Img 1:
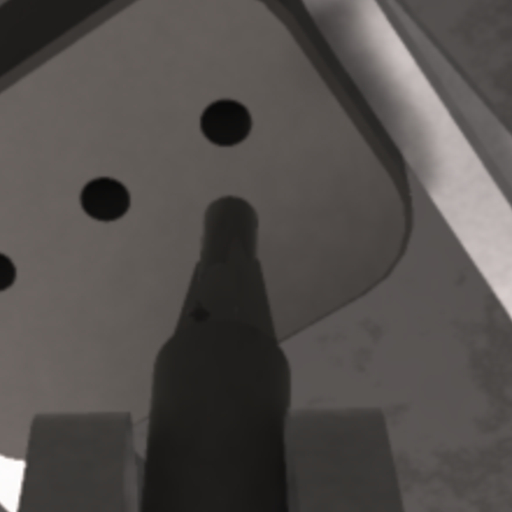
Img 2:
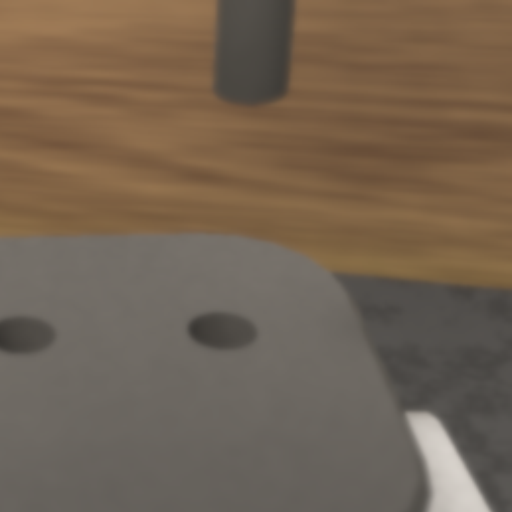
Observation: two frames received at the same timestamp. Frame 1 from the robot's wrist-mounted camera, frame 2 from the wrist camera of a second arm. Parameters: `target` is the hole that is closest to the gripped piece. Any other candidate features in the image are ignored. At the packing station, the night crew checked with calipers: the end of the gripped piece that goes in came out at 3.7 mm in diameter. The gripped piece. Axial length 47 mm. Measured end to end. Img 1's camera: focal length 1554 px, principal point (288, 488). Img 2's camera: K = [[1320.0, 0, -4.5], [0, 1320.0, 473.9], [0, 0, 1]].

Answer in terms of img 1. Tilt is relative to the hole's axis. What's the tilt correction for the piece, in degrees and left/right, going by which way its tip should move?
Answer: 2.9° left
